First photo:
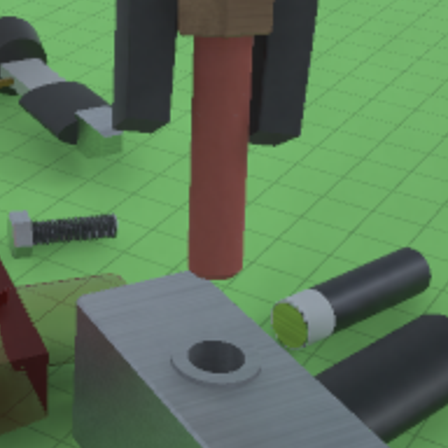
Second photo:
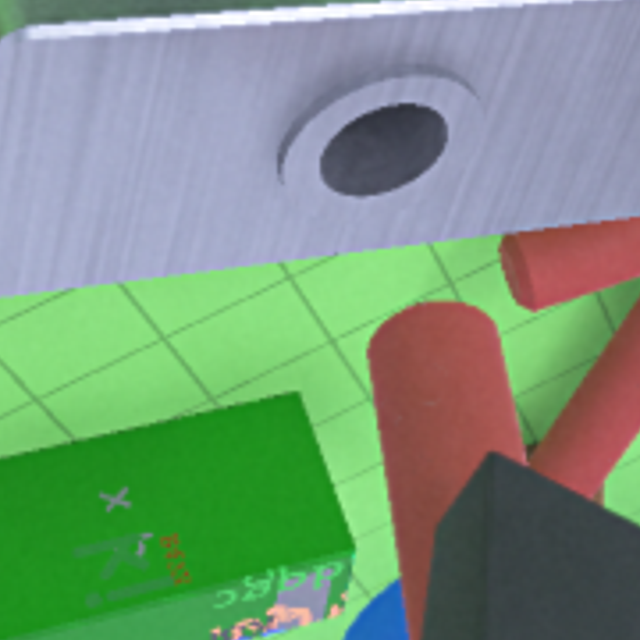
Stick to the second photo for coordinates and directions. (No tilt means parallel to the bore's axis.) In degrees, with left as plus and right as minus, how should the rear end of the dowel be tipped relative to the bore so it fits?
-9.5°
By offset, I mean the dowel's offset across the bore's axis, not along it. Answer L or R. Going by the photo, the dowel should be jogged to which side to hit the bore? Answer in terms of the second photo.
R
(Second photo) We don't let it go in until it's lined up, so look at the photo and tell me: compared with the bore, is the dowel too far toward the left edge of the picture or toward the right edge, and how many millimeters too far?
Toward the left edge, 2.5 mm
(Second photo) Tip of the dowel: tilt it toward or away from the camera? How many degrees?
Toward, 9.6°
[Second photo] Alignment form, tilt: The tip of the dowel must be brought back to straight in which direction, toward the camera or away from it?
The tip must be brought back 9.6° toward the camera.
